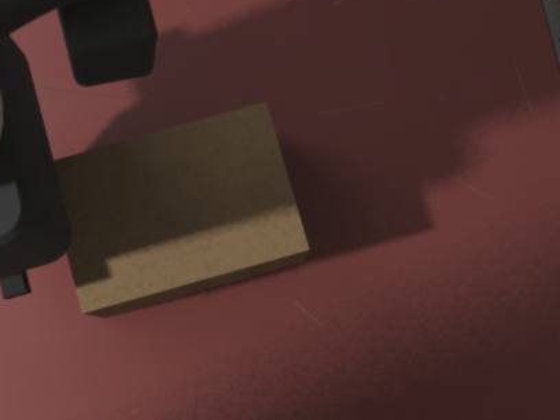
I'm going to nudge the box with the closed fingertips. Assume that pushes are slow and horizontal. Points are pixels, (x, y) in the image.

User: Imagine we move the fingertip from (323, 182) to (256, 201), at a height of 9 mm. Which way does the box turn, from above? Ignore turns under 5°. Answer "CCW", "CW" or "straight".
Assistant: straight
